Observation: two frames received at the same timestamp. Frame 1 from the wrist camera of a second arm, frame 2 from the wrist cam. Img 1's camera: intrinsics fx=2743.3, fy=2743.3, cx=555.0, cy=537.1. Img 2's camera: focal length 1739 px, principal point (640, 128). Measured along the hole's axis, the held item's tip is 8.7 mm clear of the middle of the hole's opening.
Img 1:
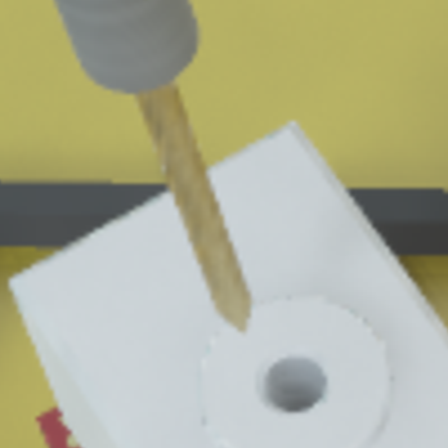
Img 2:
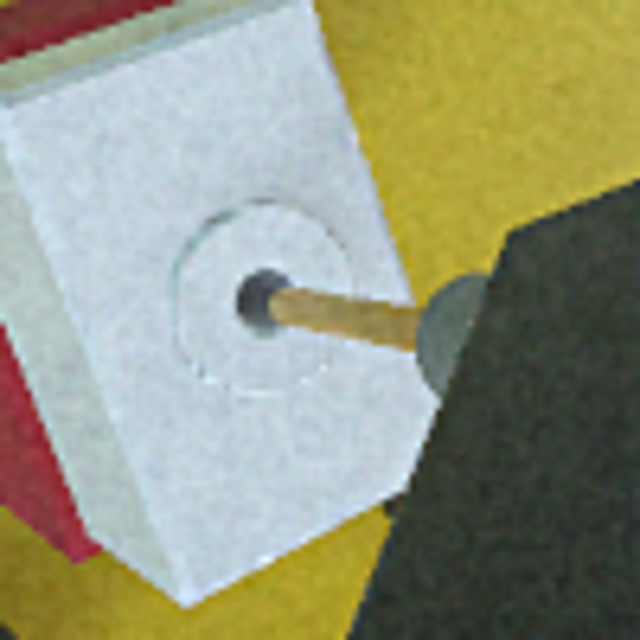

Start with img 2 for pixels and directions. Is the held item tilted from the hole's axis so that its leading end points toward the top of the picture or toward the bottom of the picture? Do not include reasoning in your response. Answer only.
down
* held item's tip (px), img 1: (244, 332)
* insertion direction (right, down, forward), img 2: [-0.56, -0.03, 0.83]
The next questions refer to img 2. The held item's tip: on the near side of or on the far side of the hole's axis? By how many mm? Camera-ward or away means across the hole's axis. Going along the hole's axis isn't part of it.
3 mm to the near side
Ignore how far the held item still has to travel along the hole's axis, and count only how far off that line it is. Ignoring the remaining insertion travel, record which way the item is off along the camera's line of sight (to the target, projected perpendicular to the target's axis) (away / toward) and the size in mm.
Toward, 3 mm
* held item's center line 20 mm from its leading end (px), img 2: (356, 318)
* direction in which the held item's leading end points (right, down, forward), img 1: [0.08, 0.43, 0.90]
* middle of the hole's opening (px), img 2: (268, 300)
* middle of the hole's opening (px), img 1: (294, 380)
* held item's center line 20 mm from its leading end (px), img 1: (197, 206)
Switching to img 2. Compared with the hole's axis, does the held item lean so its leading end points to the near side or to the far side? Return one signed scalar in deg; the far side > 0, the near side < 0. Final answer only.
+4
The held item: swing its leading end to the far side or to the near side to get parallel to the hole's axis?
near side
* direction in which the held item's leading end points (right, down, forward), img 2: [-0.51, 0.03, 0.86]
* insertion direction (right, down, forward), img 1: [0.01, 0.40, 0.92]
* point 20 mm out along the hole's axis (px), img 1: (269, 269)
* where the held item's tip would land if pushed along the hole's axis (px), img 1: (255, 378)
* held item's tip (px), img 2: (270, 302)
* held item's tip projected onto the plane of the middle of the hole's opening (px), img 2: (233, 292)
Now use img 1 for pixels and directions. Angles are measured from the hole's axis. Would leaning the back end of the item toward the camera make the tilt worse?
No
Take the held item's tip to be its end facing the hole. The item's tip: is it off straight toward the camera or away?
Toward, by 3°.
